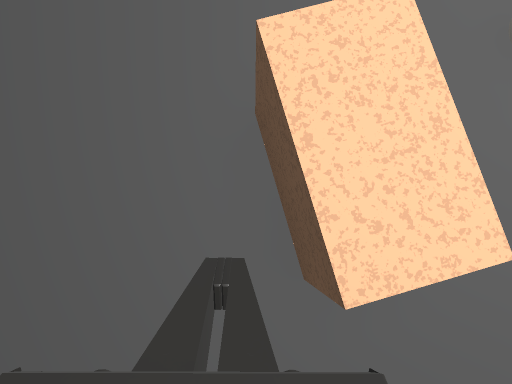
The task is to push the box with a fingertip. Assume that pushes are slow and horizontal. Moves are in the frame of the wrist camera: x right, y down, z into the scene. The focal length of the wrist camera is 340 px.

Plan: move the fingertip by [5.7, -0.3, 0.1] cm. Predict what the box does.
It slides, and turns counterclockwise by about 25° (seen from above).

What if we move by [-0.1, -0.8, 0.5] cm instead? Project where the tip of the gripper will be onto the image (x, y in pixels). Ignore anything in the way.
[223, 244]

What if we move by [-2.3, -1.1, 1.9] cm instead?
[174, 232]

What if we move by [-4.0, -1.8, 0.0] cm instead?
[112, 218]

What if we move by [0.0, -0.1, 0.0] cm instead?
[225, 265]

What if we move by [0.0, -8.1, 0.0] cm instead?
[225, 42]

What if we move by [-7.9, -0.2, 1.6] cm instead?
[33, 253]
